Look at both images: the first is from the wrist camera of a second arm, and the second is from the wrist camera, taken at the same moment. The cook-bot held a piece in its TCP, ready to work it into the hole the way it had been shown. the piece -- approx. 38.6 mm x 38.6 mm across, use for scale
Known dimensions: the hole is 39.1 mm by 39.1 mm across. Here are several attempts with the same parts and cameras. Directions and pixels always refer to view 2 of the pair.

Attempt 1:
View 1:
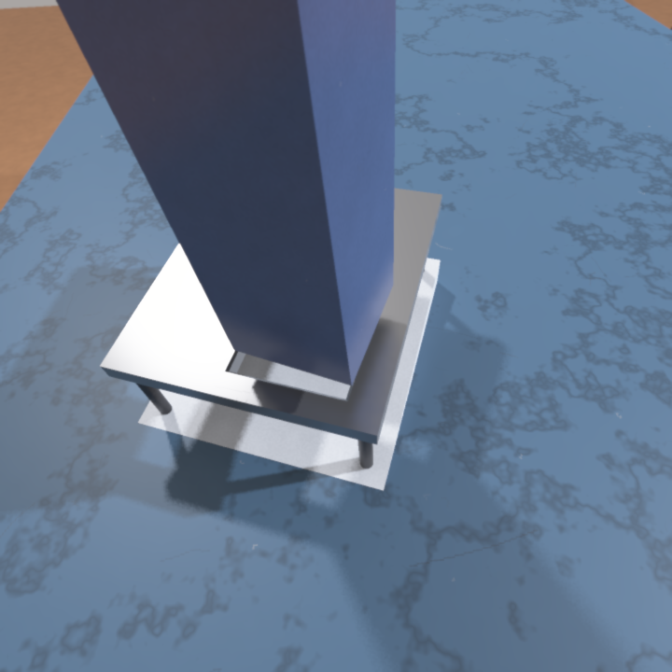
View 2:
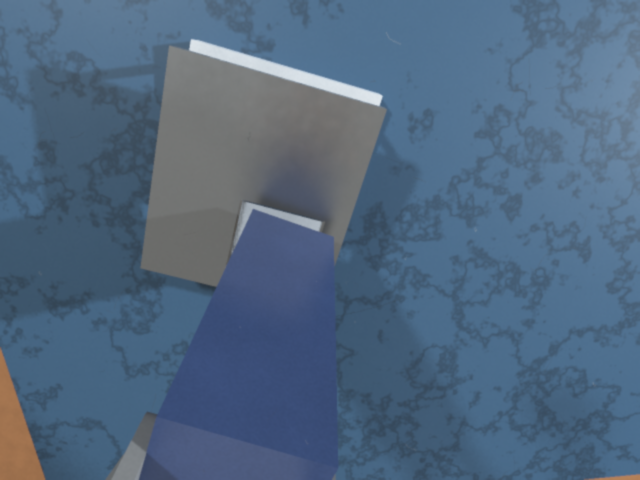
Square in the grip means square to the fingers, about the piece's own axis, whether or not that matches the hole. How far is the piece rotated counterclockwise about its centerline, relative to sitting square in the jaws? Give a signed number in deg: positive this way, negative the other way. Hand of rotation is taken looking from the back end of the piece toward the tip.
0
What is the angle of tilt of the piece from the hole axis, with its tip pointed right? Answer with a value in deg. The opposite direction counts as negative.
1
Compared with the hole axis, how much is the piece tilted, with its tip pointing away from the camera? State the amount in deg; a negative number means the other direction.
-1
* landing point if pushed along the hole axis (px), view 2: [282, 249]
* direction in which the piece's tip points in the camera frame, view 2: [0.03, -0.41, 0.91]

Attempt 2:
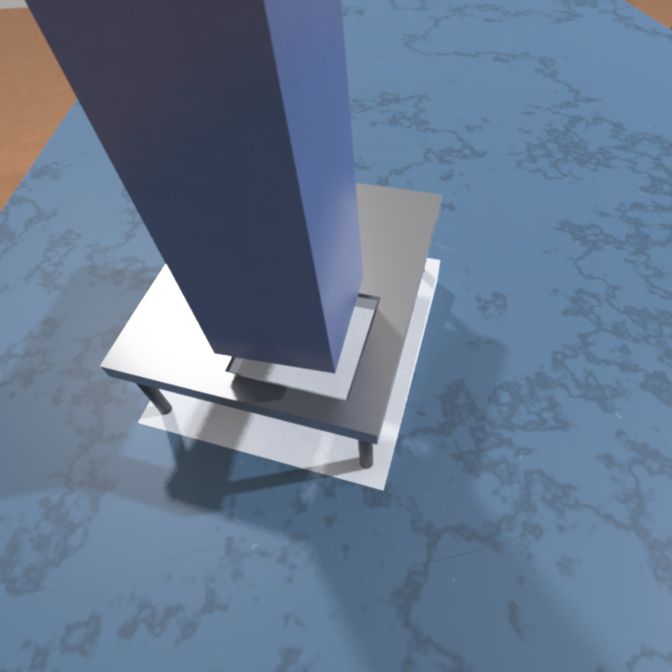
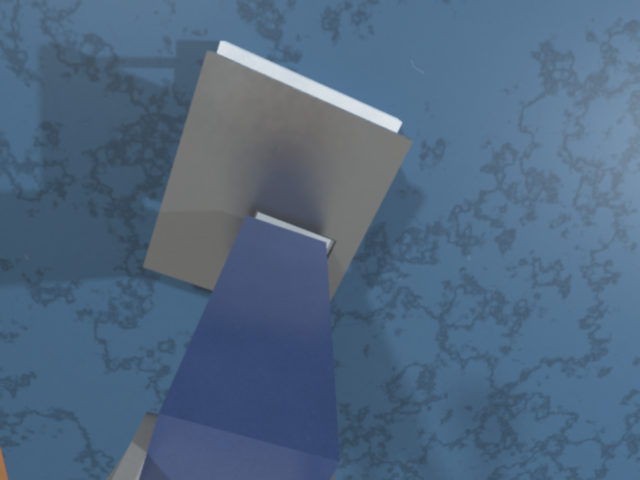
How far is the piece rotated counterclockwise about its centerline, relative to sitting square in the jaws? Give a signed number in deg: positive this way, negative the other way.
0
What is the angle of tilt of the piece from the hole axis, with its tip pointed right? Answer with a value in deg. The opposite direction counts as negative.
2
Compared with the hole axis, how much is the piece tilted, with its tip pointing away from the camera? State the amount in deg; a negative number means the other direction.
2
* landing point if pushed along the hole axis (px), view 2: [274, 256]
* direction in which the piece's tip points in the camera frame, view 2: [0.00, -0.38, 0.92]

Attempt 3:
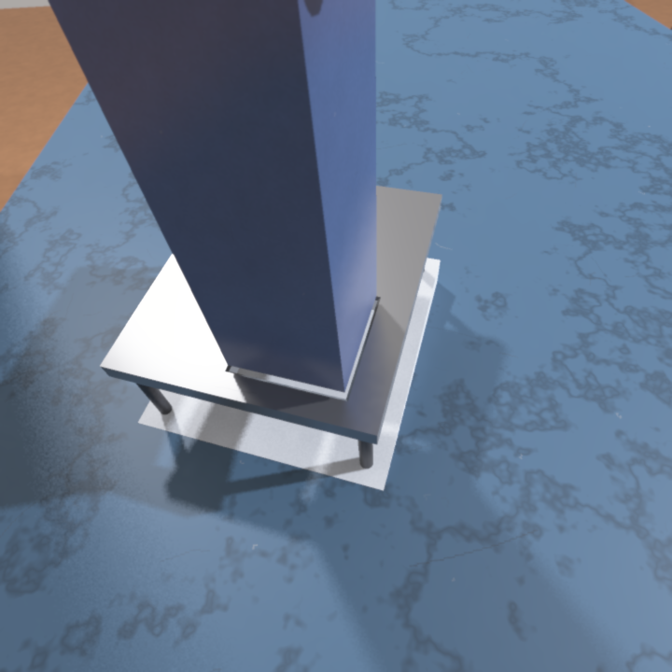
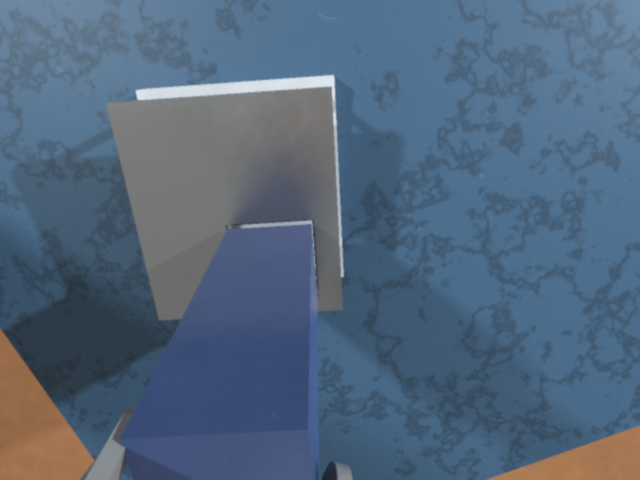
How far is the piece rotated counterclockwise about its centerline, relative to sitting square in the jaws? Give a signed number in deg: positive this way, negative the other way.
24
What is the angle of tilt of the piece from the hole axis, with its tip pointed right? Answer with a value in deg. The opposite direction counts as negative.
0
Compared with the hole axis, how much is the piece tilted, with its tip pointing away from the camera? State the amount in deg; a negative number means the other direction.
0
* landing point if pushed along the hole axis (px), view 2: [274, 262]
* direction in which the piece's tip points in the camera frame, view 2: [0.00, -0.38, 0.92]
